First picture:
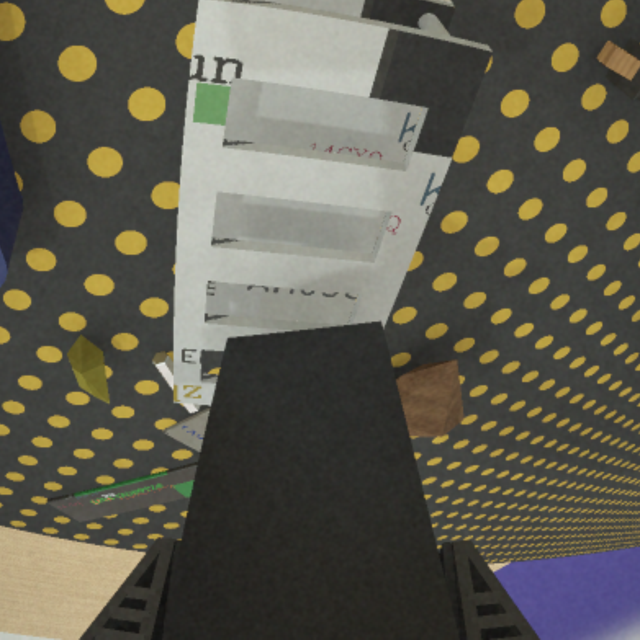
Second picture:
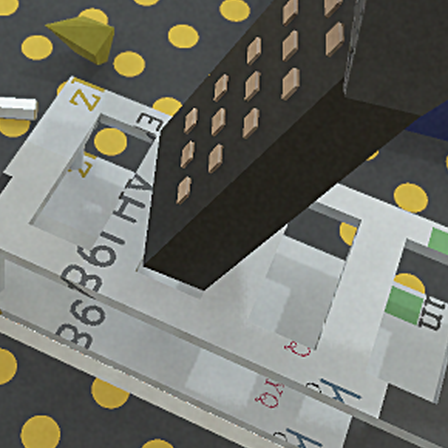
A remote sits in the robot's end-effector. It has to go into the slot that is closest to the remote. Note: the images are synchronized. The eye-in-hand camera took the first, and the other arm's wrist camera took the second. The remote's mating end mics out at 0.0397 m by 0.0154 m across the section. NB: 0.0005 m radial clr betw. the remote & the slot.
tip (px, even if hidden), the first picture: (307, 353)
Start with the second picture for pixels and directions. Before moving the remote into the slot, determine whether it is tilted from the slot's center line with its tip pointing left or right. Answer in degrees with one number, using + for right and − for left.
-21
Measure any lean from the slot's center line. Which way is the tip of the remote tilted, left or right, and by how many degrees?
Left, 21 degrees
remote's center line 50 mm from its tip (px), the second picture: (315, 74)
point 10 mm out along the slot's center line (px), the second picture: (206, 197)
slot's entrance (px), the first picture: (282, 309)
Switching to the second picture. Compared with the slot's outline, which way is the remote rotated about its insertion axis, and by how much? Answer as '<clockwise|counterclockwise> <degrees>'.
counterclockwise 17
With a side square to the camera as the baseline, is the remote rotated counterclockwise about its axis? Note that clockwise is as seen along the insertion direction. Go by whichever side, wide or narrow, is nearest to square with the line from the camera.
yes
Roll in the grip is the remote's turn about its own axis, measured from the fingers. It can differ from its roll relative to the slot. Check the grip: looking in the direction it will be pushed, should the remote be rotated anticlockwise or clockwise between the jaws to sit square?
It should be rotated clockwise between the jaws.
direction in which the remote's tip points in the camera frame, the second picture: [-0.45, 0.49, 0.74]
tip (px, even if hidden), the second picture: (178, 208)
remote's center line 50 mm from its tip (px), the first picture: (308, 486)
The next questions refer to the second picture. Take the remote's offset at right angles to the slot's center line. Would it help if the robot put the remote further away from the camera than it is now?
Yes
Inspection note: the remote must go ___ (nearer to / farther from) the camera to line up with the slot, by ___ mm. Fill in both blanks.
Farther from, 6.3 mm
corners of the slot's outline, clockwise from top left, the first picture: (207, 280), (363, 294), (348, 334), (204, 323)
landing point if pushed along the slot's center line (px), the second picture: (171, 235)
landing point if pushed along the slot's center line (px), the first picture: (305, 322)
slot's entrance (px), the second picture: (199, 221)
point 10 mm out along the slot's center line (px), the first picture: (283, 338)
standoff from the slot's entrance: 11.0 mm
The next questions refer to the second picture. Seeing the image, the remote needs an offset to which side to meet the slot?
The right
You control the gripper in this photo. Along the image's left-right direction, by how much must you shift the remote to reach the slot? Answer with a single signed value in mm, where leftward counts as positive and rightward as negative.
-5.4 mm
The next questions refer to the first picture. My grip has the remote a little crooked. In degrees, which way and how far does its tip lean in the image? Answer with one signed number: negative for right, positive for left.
-3°
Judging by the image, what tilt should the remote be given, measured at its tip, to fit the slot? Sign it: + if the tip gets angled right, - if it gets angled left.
-3°
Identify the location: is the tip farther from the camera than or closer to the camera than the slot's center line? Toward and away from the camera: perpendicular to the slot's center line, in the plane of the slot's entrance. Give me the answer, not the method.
farther
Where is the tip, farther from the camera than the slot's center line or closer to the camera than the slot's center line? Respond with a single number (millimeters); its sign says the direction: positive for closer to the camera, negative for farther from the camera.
-5.7
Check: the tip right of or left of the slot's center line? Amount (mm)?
right, 6.0 mm
